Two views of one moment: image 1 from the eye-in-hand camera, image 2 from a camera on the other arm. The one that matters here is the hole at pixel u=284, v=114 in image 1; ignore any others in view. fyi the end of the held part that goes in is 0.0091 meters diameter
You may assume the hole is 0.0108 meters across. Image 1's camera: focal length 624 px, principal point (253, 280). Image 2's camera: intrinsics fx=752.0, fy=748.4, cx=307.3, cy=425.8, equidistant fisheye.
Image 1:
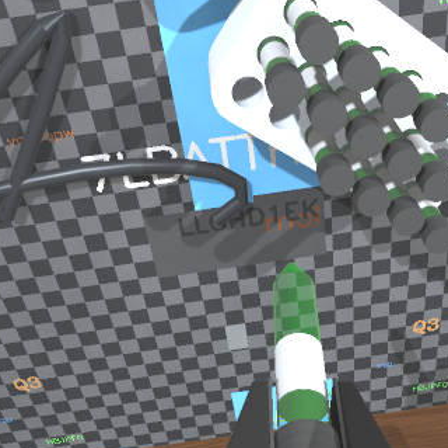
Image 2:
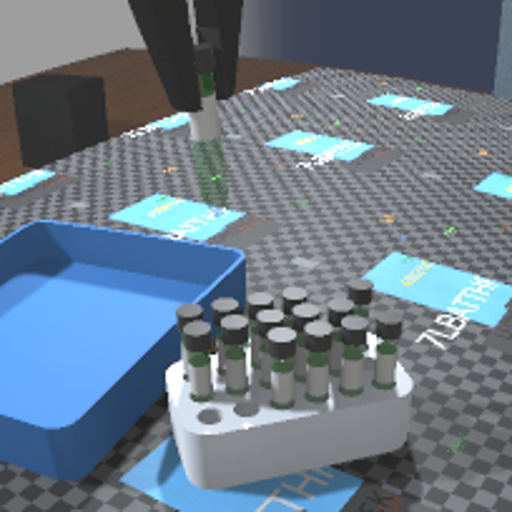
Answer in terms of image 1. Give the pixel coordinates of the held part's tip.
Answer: (291, 266)
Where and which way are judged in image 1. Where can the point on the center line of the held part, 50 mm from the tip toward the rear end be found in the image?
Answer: (305, 439)
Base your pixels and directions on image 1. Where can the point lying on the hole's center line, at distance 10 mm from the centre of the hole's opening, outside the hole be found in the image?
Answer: (288, 126)
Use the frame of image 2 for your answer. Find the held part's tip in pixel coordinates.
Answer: (217, 215)
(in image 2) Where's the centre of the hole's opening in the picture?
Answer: (246, 409)
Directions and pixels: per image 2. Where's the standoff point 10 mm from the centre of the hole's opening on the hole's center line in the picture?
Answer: (245, 389)
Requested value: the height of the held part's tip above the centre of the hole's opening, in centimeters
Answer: 8.7 cm
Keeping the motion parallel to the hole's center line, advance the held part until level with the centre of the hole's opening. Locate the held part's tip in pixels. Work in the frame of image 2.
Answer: (229, 420)
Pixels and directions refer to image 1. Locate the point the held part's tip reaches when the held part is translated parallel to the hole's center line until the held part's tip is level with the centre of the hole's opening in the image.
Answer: (255, 114)
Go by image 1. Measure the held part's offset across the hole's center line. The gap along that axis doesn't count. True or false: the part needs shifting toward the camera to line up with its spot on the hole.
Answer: False
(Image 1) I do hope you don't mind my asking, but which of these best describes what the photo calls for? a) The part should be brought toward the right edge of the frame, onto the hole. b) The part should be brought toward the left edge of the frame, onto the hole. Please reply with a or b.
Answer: a
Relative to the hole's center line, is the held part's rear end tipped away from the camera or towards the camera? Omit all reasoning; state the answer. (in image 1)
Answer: Towards
